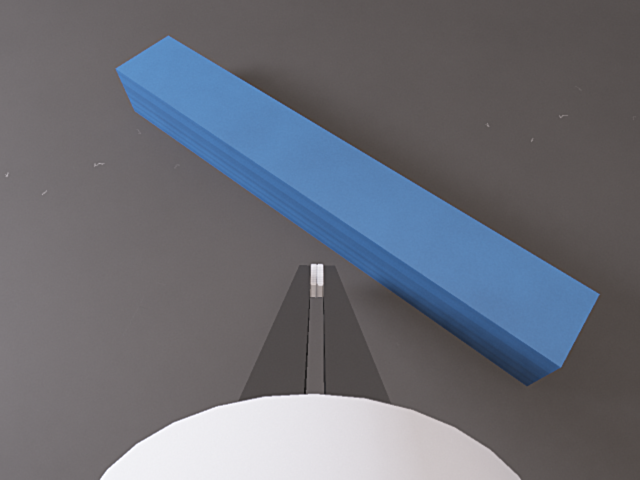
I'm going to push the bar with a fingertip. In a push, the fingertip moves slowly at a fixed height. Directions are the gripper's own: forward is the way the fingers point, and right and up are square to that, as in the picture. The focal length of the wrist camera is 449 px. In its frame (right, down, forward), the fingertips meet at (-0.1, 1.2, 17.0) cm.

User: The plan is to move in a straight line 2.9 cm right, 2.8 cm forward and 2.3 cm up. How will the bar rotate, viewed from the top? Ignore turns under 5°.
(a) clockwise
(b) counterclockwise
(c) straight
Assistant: b
